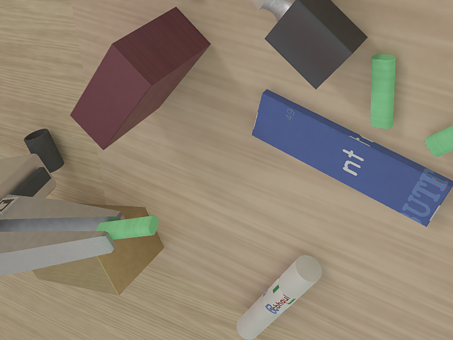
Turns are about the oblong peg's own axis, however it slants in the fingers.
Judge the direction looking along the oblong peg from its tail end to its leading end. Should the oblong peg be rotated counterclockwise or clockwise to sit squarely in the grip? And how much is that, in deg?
Counterclockwise, 11°
